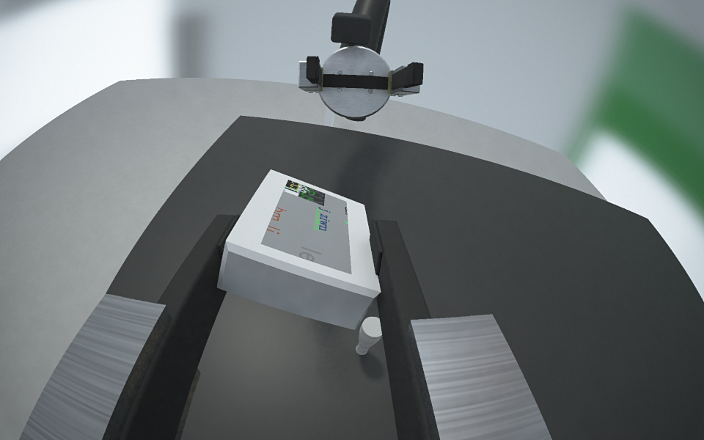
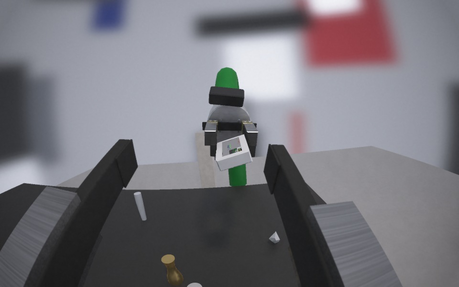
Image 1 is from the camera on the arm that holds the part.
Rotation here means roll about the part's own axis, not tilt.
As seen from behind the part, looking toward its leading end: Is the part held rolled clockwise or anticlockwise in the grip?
Clockwise
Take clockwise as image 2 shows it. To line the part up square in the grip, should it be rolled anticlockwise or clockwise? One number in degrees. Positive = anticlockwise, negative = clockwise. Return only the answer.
-20
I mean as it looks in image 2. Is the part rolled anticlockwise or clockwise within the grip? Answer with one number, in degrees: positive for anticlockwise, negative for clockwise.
20
